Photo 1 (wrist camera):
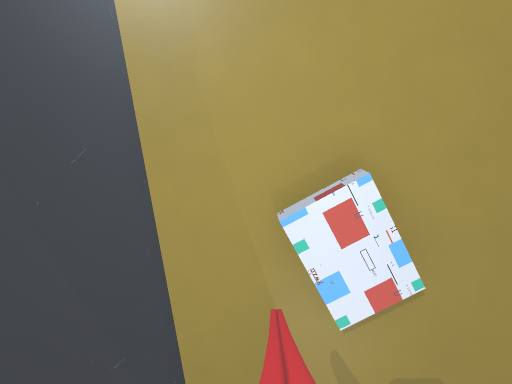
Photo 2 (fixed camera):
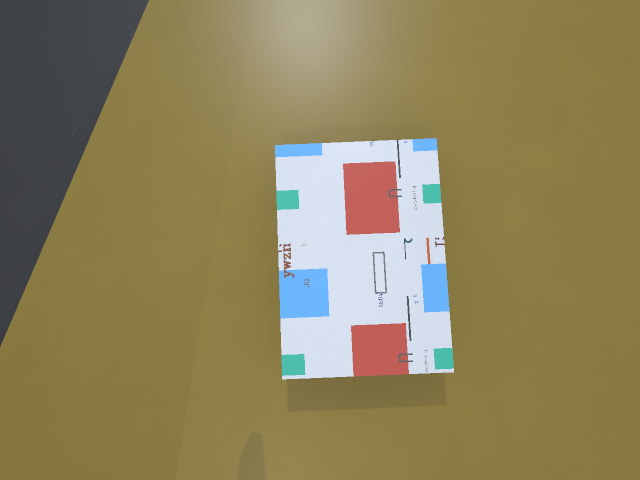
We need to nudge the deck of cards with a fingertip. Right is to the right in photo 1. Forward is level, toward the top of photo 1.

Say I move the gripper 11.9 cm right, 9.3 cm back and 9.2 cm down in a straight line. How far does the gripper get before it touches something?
All the way
